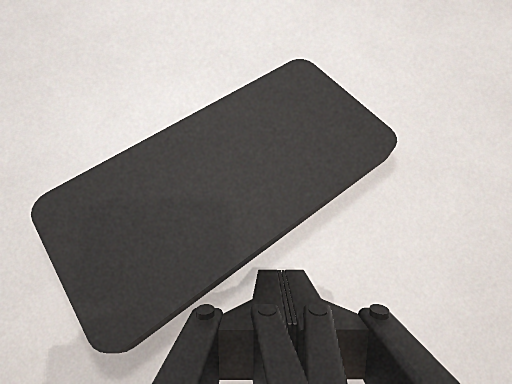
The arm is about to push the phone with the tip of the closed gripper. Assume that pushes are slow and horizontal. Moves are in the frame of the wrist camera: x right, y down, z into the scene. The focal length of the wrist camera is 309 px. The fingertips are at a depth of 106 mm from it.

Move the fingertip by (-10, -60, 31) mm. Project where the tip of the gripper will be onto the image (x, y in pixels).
(253, 130)

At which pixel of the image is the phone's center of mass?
(227, 175)

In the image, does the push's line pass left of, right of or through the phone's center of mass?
Right of it

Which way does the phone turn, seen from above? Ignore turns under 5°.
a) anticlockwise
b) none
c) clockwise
a

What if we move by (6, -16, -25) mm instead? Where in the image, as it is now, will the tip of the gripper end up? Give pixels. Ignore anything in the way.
(311, 255)

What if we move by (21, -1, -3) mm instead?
(344, 286)

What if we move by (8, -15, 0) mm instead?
(303, 244)
